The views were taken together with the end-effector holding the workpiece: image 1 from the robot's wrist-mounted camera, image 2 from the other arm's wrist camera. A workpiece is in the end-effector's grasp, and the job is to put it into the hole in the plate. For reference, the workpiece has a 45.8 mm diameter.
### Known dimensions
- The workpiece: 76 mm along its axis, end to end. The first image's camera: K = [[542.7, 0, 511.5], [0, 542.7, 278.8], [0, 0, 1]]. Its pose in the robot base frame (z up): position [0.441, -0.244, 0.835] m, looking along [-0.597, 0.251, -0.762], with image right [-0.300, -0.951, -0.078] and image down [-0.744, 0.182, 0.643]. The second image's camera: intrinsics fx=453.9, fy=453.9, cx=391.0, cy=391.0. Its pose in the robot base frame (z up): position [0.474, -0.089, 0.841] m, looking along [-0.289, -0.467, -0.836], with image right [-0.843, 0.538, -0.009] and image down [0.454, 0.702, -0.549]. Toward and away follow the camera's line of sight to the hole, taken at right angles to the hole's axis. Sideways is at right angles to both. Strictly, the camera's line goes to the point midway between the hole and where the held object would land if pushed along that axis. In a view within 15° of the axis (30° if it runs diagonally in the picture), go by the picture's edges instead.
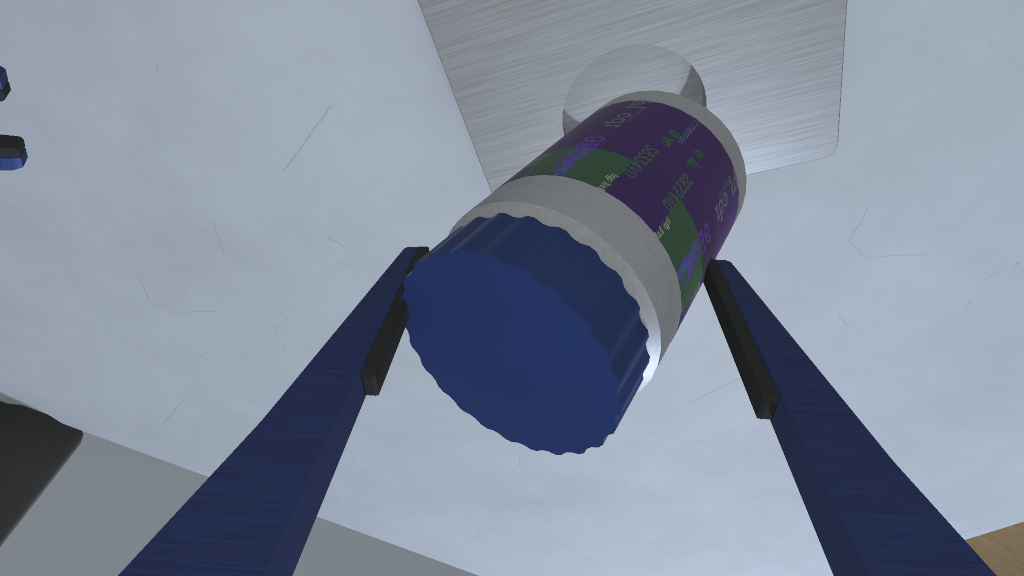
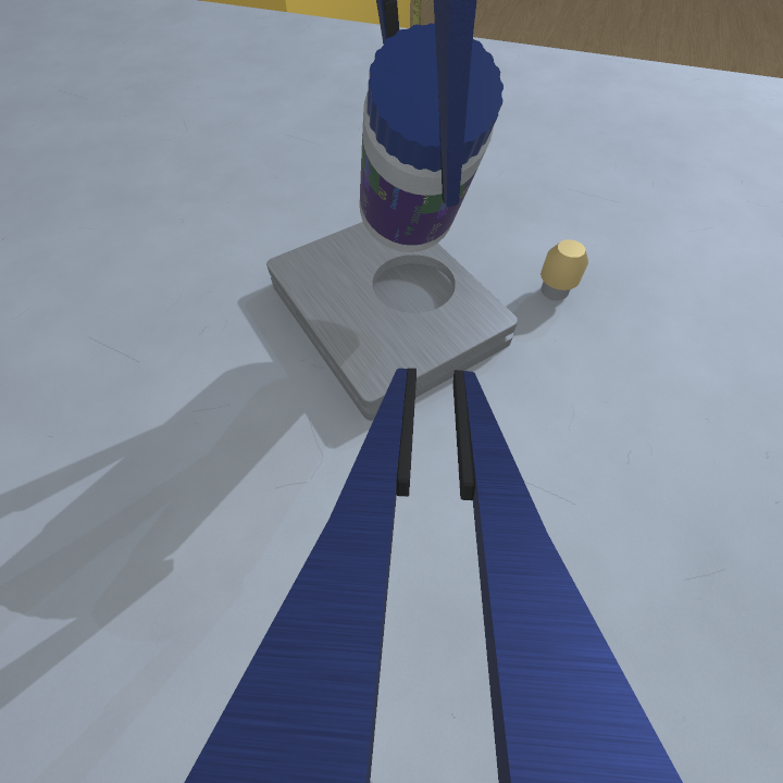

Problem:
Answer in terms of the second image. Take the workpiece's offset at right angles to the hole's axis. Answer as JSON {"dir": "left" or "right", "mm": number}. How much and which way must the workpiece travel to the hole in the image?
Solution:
{"dir": "right", "mm": 5}
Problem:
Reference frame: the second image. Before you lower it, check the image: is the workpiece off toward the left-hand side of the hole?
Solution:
Yes
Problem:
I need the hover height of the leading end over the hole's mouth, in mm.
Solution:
48 mm
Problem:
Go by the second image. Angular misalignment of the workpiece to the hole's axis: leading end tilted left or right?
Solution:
left
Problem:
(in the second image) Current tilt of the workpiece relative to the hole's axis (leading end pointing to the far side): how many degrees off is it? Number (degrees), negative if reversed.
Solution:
26
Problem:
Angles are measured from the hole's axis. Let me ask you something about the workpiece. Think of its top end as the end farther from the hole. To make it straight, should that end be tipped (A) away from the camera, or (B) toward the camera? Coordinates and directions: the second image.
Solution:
A
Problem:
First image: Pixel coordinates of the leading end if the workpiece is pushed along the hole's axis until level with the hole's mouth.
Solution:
(637, 103)
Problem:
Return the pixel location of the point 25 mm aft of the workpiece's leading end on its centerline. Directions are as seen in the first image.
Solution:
(618, 221)
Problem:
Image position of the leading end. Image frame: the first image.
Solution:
(655, 176)
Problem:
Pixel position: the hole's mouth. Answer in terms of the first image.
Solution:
(633, 117)
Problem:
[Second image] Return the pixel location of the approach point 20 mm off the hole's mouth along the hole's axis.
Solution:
(415, 254)
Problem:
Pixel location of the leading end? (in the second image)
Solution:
(406, 208)
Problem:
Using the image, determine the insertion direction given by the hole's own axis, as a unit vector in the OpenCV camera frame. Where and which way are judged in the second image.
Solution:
[0.01, 0.55, 0.84]
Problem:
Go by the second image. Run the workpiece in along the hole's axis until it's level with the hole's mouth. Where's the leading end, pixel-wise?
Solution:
(405, 283)
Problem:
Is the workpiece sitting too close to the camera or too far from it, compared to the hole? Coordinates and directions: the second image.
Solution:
Too close
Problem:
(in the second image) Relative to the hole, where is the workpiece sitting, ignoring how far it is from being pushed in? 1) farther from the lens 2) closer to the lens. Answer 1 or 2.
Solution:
2
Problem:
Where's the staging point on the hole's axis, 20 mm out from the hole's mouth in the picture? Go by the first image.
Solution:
(639, 144)
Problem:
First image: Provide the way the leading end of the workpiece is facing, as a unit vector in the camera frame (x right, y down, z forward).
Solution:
[0.52, -0.54, 0.66]
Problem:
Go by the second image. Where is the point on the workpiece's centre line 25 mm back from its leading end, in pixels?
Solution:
(414, 178)
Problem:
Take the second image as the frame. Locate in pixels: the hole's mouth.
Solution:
(413, 282)
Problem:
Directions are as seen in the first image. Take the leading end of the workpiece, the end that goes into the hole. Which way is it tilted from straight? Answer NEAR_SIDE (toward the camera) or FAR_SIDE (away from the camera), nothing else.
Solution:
FAR_SIDE
